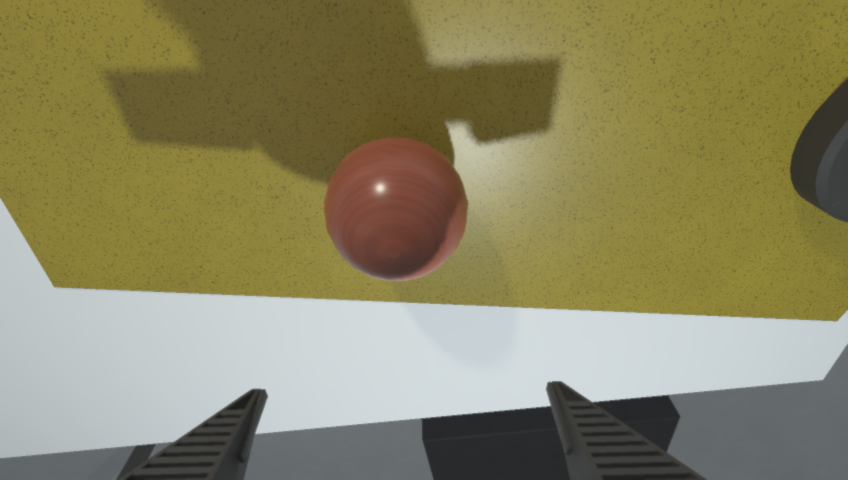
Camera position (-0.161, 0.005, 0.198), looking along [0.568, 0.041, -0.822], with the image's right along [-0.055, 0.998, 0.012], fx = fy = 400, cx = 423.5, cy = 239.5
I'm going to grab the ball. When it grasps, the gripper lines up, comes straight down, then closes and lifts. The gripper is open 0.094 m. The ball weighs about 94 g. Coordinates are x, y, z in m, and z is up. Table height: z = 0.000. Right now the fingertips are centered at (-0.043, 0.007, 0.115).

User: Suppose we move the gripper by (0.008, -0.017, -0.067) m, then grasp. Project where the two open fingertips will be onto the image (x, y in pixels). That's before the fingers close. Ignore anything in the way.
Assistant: (277, 279) and (470, 274)

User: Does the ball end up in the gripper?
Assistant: No
